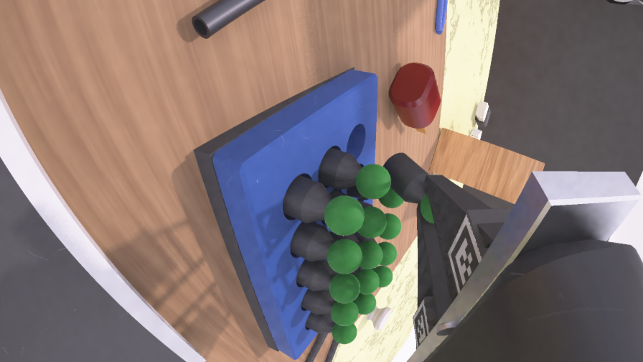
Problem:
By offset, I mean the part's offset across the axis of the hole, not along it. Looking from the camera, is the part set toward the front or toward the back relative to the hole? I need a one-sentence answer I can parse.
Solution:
It is set toward the back.

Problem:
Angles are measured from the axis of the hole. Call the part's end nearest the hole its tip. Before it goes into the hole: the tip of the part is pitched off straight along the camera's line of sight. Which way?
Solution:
Away from the lens

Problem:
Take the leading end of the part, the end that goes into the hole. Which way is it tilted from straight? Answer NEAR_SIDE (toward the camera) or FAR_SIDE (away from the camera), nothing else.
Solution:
FAR_SIDE

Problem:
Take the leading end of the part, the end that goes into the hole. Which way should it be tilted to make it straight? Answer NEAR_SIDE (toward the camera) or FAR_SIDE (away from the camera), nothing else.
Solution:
NEAR_SIDE

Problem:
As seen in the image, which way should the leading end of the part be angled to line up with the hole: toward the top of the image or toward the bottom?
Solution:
bottom

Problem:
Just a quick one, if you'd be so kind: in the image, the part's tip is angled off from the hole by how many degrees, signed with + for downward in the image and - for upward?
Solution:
-20°

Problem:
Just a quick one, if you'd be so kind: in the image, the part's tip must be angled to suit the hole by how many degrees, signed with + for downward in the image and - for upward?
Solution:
+20°

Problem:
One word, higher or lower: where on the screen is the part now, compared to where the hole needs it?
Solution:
lower

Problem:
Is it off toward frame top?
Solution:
No

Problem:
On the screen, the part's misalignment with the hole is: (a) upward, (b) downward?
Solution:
(b) downward
